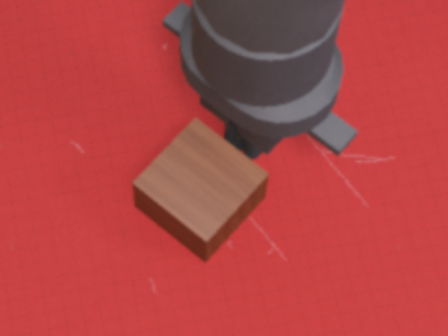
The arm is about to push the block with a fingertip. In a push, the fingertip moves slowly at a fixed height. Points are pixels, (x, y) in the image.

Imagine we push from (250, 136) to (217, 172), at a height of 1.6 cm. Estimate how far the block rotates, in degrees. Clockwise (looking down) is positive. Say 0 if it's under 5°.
0
